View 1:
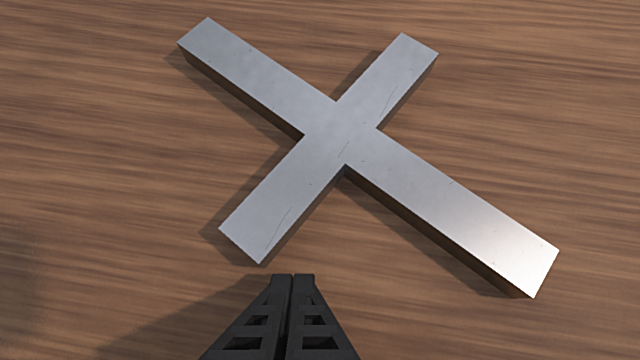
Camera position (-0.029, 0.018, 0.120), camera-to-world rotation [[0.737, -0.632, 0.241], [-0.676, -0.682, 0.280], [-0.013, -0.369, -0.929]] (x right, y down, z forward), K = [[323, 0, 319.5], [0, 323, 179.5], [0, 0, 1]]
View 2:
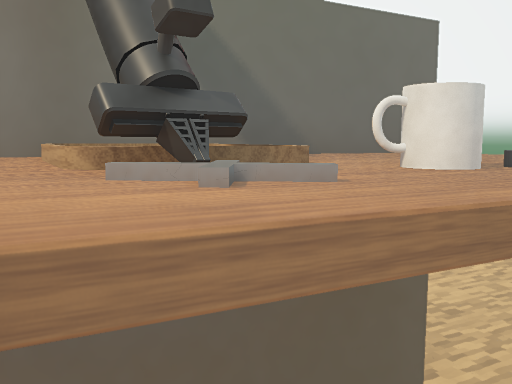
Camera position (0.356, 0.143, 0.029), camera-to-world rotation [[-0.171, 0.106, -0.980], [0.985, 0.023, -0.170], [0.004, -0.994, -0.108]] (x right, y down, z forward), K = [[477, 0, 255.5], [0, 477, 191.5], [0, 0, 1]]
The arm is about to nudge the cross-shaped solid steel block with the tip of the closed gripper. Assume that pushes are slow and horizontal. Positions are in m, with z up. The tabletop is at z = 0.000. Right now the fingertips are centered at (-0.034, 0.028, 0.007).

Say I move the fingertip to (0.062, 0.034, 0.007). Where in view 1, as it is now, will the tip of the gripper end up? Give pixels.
(461, 112)

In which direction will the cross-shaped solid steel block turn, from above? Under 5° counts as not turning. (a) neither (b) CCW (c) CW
b

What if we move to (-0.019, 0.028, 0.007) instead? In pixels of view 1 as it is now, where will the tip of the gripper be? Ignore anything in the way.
(325, 263)

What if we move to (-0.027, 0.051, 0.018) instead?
(259, 221)

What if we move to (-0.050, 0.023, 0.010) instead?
(262, 342)
